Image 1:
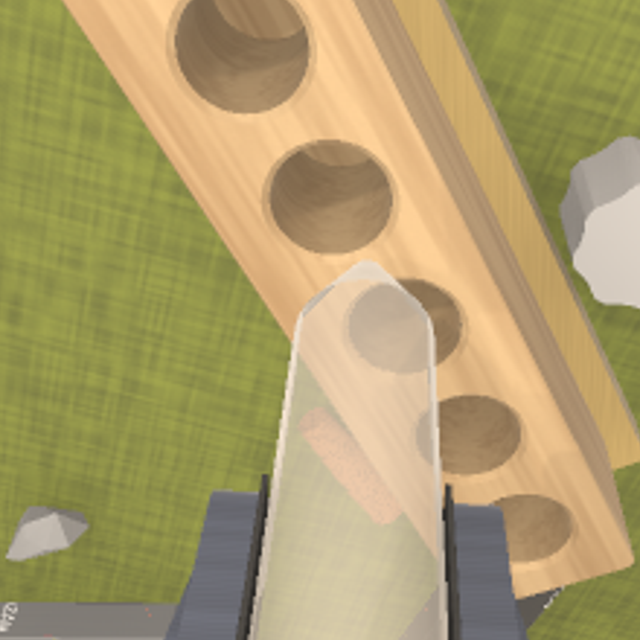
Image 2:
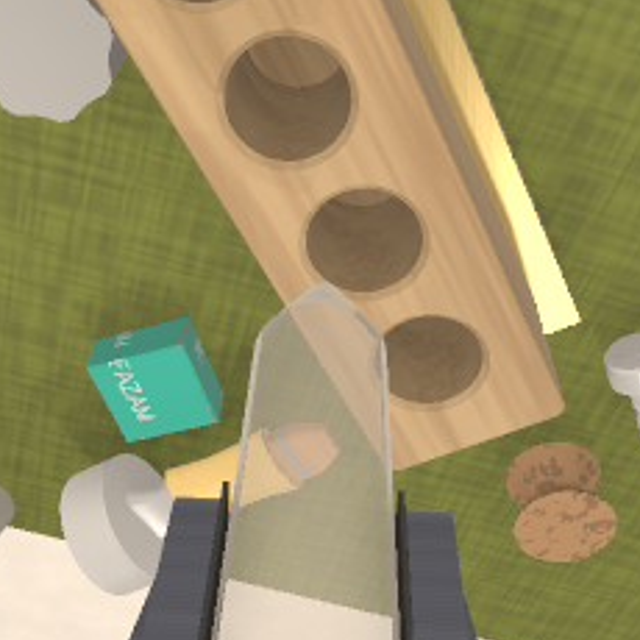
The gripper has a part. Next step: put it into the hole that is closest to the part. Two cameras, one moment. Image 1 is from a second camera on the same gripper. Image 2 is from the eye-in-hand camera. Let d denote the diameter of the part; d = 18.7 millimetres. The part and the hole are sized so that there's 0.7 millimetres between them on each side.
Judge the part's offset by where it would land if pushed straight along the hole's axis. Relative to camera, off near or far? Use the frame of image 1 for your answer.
Far

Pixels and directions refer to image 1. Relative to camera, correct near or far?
Near

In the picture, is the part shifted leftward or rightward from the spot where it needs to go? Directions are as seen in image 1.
It's shifted rightward.

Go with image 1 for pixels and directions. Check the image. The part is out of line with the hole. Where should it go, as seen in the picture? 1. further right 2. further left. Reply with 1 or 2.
2

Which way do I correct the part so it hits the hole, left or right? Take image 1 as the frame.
left
